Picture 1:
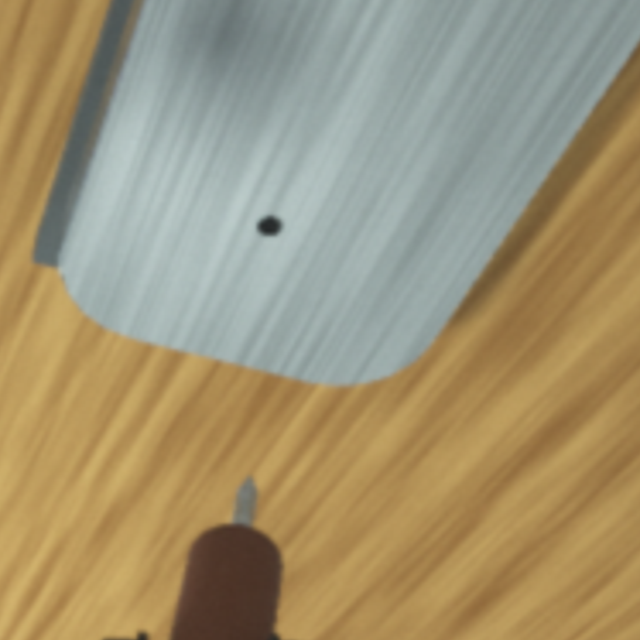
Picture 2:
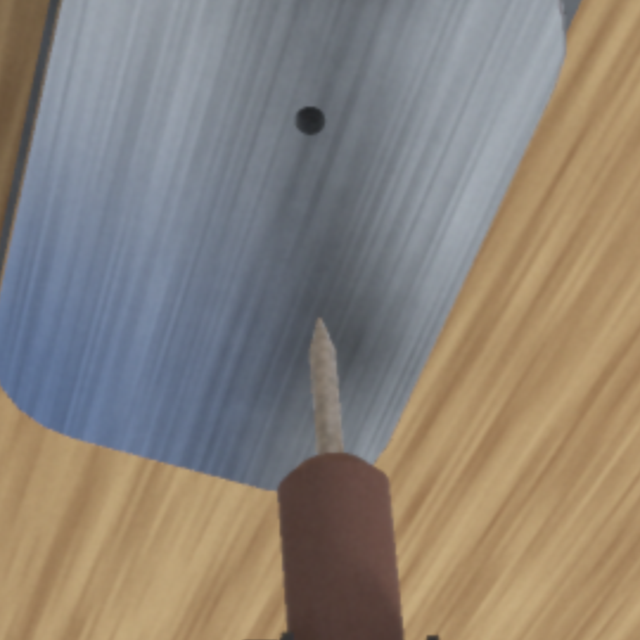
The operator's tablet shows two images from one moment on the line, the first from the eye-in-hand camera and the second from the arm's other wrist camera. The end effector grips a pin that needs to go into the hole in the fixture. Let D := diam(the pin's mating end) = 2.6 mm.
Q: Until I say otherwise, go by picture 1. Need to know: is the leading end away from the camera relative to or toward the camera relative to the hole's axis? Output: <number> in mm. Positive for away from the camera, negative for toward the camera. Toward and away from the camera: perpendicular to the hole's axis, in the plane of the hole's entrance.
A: 1.5

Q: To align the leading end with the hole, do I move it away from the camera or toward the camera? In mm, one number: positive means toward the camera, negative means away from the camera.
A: 1.5

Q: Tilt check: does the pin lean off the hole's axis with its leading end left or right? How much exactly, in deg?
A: right, 4.8°

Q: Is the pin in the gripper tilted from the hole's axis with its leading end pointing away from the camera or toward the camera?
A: away

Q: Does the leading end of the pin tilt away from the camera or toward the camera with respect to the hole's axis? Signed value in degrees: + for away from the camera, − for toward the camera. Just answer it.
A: 21.2
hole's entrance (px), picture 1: (269, 226)
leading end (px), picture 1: (250, 476)
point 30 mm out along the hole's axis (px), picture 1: (270, 397)
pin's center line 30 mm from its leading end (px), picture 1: (224, 622)
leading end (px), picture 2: (319, 318)
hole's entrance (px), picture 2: (310, 120)
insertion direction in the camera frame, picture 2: [0.03, -0.75, 0.66]
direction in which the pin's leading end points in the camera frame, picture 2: [-0.07, -0.93, 0.35]
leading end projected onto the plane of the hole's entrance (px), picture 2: (330, 107)
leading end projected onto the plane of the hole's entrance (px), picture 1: (251, 235)
